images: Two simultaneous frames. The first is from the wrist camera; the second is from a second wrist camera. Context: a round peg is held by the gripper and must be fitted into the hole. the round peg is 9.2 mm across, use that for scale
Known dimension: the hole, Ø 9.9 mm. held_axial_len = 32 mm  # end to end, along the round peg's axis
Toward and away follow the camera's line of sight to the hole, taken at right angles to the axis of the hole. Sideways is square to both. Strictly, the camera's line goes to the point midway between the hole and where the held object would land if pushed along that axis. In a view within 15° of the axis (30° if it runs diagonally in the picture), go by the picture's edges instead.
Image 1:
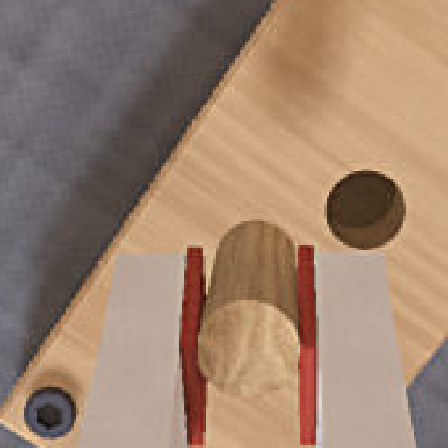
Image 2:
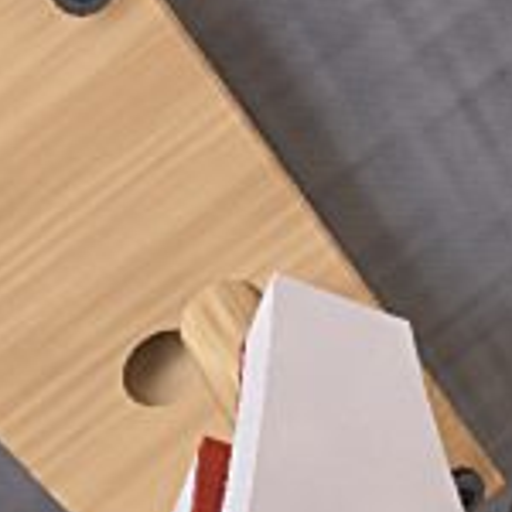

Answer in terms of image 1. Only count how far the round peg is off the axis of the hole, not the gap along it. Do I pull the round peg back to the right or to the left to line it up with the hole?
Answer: right

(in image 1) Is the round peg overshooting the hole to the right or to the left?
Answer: left

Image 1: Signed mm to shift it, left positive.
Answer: -13.2 mm

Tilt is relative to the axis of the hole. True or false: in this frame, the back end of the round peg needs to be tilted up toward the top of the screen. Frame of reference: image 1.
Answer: True

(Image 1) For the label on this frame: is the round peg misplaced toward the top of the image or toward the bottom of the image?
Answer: Bottom

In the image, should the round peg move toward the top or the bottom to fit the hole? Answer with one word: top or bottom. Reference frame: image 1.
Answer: top

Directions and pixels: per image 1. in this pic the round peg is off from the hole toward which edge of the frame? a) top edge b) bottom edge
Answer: b
